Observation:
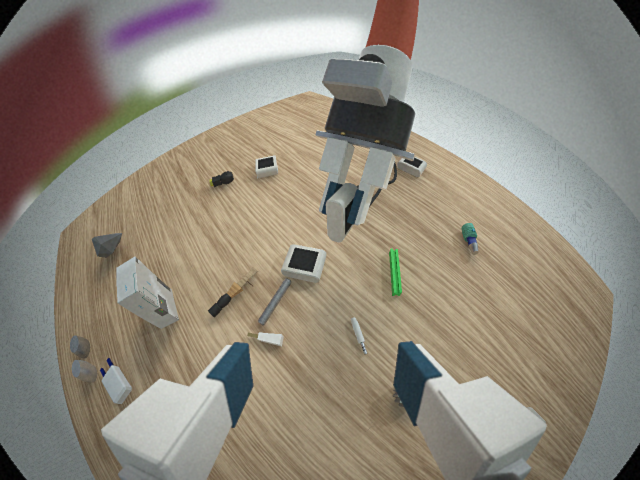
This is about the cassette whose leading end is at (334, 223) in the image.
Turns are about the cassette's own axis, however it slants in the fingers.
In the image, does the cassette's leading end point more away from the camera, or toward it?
Toward

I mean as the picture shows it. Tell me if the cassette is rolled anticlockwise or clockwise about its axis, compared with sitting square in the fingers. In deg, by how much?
6° anticlockwise
